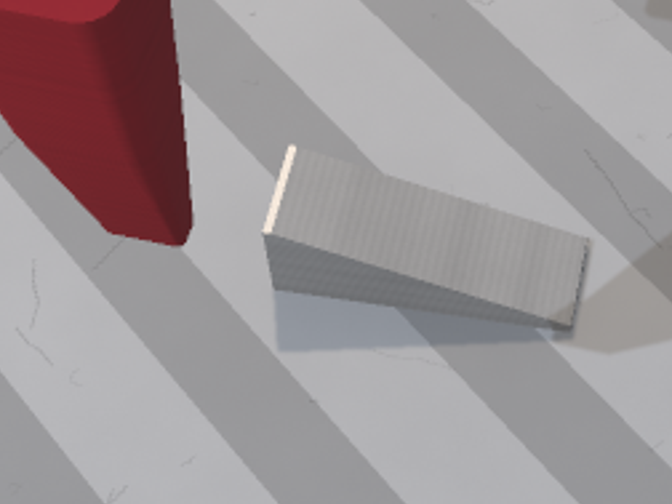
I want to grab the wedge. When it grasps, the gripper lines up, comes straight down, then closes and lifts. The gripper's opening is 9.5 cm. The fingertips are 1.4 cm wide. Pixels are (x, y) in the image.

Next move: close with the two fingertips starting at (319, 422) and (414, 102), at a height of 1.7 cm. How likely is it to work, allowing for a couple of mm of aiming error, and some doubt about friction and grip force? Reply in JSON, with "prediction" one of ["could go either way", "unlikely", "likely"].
{"prediction": "could go either way"}
